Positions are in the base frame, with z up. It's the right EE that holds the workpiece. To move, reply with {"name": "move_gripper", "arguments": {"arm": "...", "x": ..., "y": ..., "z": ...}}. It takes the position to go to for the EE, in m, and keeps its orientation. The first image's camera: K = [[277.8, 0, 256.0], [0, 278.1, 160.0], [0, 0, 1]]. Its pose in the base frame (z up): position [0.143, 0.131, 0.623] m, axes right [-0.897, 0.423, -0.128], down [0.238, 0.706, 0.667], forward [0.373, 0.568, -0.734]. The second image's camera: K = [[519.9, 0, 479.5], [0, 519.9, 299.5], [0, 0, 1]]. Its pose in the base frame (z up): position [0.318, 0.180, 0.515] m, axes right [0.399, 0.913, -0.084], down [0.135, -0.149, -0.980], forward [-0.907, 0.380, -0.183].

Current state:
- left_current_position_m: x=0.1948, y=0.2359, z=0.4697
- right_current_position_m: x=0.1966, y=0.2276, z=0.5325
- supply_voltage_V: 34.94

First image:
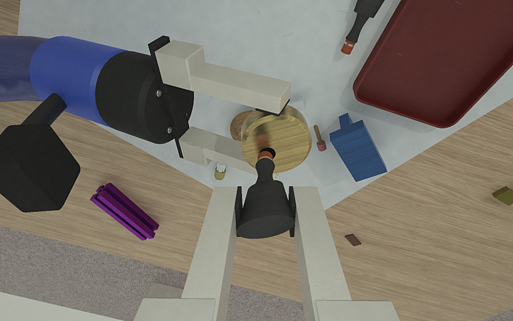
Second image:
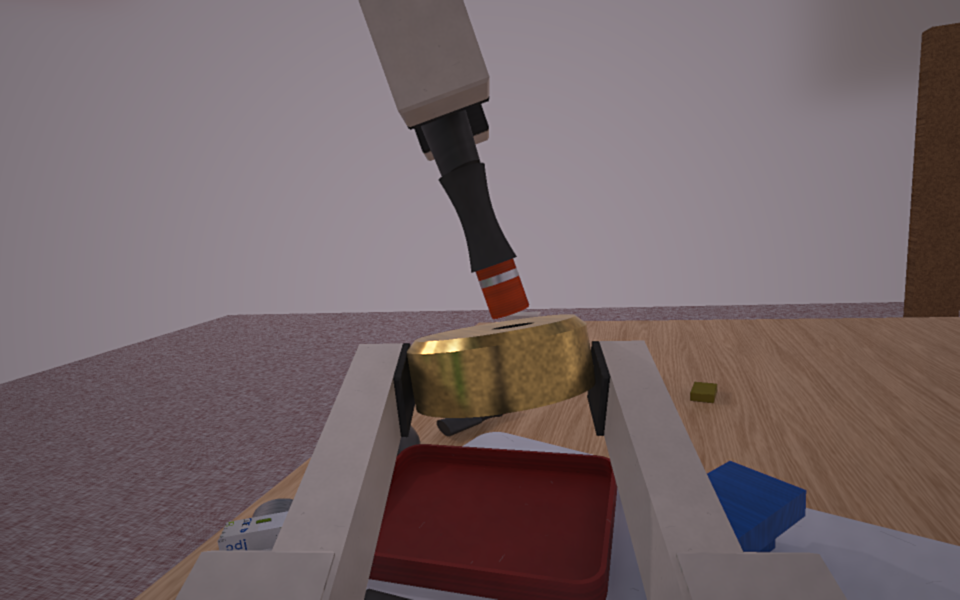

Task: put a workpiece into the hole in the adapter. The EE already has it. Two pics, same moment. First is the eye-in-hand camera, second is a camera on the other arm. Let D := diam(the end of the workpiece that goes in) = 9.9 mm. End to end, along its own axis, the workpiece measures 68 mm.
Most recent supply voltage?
34.94 V
